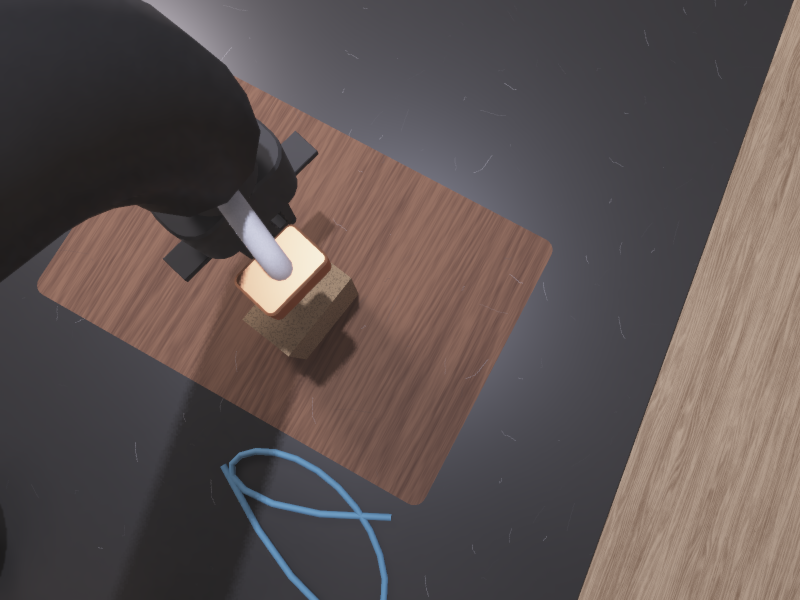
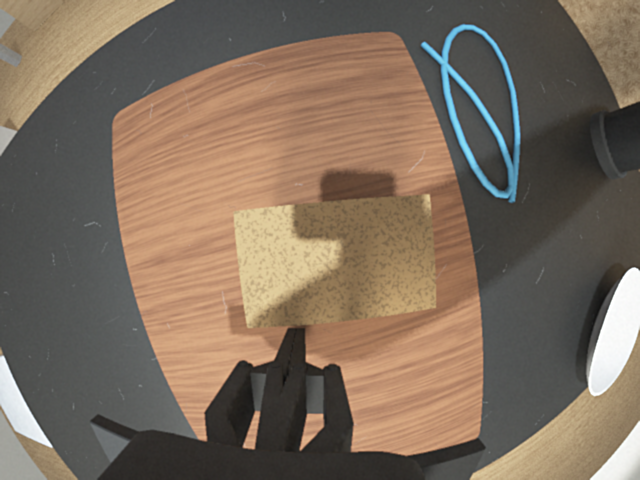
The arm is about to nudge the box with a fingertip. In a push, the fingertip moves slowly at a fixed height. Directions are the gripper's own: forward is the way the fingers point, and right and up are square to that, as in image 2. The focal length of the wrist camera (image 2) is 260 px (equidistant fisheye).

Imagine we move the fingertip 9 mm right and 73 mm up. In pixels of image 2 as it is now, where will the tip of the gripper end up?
(310, 232)

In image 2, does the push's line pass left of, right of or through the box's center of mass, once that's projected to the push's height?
Left of it

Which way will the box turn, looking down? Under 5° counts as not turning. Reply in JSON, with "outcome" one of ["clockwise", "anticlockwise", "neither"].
{"outcome": "clockwise"}
